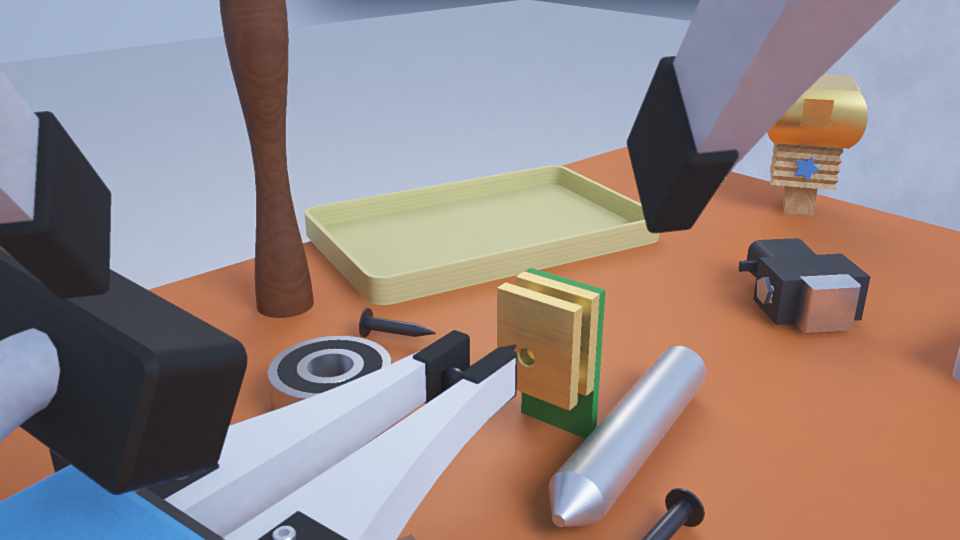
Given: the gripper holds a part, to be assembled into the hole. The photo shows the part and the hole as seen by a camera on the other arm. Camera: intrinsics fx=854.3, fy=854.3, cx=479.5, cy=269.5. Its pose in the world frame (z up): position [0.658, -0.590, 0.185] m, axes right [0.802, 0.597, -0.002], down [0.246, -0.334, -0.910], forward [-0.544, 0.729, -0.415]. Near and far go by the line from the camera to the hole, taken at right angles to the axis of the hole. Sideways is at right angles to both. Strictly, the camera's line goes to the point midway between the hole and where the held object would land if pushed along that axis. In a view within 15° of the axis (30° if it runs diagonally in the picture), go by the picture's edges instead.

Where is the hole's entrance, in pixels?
(526, 357)
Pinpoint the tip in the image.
(515, 345)
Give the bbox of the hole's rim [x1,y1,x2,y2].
[518, 349, 533, 366]
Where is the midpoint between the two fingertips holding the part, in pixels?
(485, 362)
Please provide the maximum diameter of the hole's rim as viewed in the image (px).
18
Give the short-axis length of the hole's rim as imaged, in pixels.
13
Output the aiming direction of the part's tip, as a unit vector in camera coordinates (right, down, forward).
[0.60, -0.33, 0.73]
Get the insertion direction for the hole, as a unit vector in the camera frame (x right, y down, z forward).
[0.60, -0.33, 0.73]
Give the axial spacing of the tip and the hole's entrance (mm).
1.7
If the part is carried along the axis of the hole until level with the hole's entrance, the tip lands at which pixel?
(518, 343)
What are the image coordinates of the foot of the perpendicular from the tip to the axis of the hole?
(523, 359)
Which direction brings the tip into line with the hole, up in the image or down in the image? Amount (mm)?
5.5 mm down
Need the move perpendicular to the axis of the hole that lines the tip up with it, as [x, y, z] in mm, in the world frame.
[3.4, 0.0, -4.4]
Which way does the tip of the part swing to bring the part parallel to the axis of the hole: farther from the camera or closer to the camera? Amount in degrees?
0 degrees
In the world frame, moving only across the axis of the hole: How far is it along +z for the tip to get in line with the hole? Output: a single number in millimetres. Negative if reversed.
-4.4
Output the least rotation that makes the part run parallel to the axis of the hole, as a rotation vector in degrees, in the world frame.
[0, 0, 0]
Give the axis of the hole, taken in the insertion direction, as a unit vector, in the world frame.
[0.00, 1.00, 0.00]
